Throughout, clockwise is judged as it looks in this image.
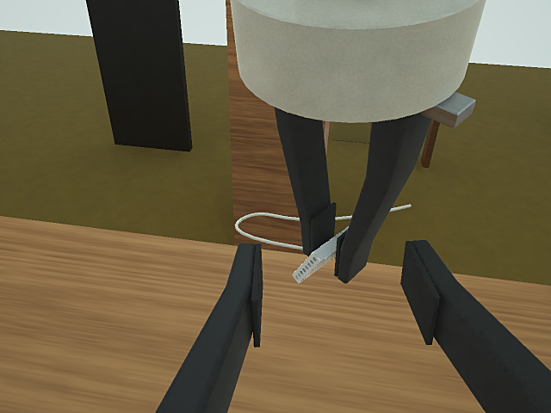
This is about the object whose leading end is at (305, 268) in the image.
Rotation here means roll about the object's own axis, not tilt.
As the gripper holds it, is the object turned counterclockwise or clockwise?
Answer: clockwise
